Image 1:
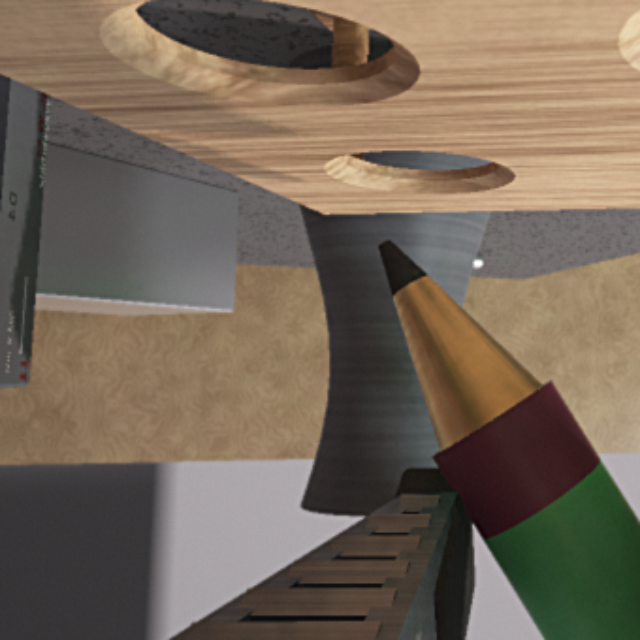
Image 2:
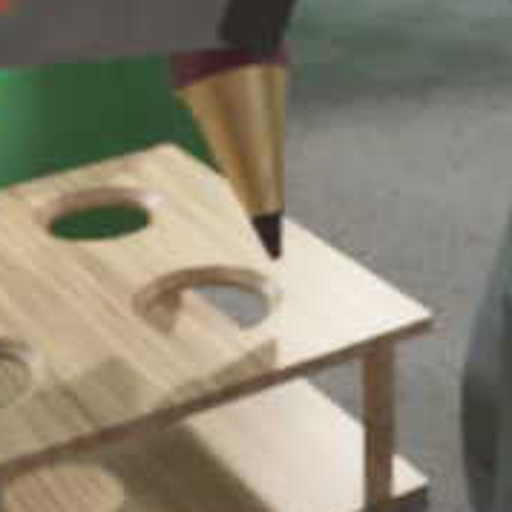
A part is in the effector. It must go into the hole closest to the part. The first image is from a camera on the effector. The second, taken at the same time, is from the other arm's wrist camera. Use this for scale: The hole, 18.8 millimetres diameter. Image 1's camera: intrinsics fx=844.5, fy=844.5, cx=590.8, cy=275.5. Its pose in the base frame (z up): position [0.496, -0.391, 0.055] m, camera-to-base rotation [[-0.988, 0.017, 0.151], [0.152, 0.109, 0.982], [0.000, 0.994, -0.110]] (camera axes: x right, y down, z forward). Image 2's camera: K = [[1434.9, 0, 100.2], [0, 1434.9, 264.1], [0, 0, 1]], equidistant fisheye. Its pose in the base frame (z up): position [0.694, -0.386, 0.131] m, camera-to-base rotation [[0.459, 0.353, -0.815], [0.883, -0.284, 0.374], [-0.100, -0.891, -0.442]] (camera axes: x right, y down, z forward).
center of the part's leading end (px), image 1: (384, 243)

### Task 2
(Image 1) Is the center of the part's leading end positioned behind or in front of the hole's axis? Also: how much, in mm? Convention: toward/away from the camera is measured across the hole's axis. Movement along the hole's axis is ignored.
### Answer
behind, 9.8 mm

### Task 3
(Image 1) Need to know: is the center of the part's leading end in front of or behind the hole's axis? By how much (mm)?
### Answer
behind, 9.8 mm

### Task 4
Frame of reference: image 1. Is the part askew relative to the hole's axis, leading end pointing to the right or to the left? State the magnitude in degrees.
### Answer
left, 32°

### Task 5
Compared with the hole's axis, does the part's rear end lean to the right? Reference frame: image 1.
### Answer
yes
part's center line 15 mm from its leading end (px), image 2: (252, 159)
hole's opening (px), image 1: (421, 174)
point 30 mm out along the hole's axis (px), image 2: (192, 108)

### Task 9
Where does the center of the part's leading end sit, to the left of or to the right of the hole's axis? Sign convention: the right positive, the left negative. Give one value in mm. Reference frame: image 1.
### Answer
-4.4
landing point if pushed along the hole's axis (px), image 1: (385, 189)
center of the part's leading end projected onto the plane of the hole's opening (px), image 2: (278, 304)
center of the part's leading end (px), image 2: (276, 260)
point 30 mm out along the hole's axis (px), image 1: (416, 425)
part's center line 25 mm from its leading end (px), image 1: (485, 406)
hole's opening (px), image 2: (207, 299)
